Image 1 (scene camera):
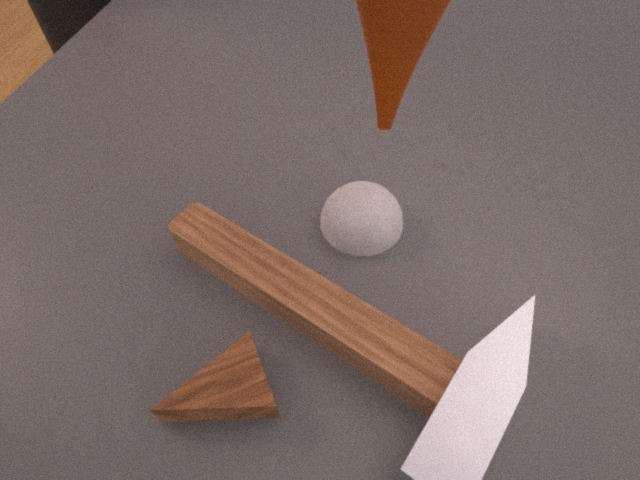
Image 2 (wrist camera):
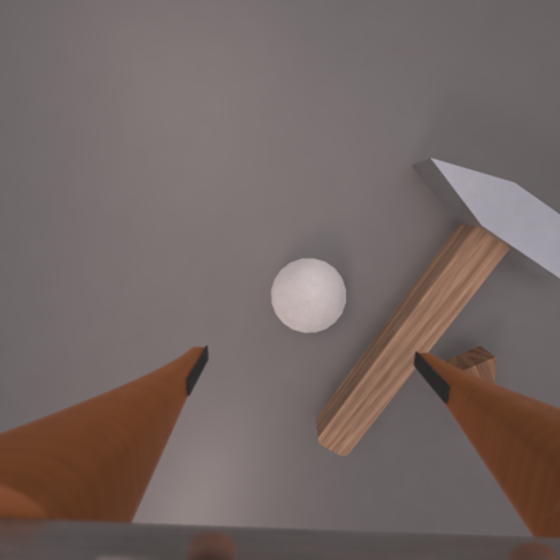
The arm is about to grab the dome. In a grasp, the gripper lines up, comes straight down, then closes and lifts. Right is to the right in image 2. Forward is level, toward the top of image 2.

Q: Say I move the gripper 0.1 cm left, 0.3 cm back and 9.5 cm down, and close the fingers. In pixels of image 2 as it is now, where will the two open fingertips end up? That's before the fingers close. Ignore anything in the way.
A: [241, 292] and [353, 295]

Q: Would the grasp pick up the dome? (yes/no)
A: yes
